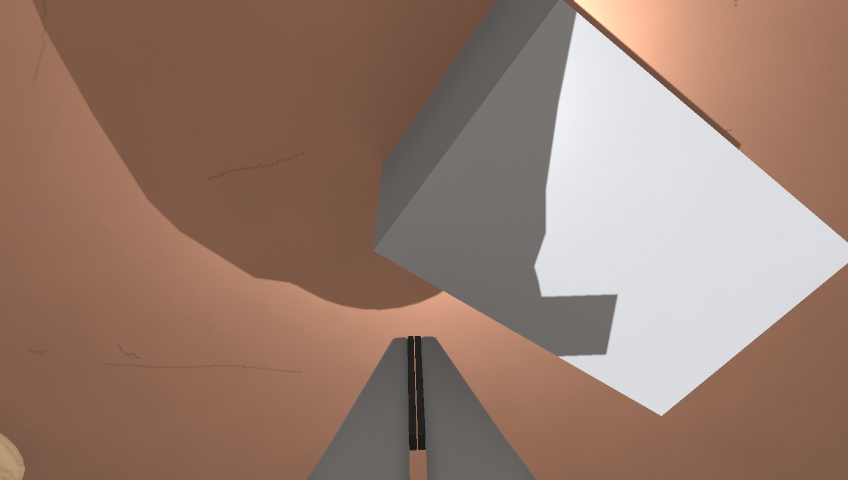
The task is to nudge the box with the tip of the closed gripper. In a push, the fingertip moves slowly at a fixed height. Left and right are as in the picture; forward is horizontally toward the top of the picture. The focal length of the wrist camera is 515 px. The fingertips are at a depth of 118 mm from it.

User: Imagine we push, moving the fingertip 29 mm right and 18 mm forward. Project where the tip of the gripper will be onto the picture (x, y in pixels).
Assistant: (547, 271)

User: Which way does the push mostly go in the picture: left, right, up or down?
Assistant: right

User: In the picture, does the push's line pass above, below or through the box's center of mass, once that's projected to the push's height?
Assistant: Through it

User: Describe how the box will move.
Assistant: It slides along with almost no turn.

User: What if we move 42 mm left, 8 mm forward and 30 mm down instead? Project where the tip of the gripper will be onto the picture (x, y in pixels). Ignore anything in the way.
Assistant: (256, 251)

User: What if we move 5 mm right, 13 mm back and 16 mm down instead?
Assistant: (430, 343)

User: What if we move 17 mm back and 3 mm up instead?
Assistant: (415, 409)

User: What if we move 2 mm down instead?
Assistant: (414, 337)

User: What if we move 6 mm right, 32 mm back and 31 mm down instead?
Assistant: (432, 359)

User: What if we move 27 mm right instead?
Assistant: (532, 340)
